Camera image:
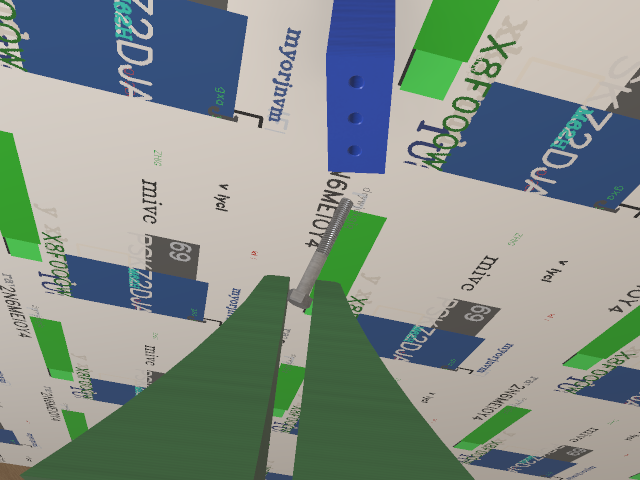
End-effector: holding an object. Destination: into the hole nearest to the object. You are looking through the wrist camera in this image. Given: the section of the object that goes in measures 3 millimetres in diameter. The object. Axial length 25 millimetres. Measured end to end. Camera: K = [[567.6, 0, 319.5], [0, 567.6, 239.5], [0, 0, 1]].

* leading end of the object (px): [347, 201]
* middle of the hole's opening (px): [356, 82]
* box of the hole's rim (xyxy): [349, 76, 364, 88]
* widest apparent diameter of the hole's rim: 15 px
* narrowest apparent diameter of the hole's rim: 12 px
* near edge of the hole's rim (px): [357, 76]
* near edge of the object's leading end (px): [347, 197]
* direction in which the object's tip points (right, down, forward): [0.42, -0.84, 0.33]
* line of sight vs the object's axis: 66.1 degrees
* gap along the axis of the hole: 45 mm
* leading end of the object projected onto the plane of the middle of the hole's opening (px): [357, 78]
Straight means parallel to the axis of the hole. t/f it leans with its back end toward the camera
false
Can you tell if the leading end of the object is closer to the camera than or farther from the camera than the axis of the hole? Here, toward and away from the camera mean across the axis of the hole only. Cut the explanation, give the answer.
closer
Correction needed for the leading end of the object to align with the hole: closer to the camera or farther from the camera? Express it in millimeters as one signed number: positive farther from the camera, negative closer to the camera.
1
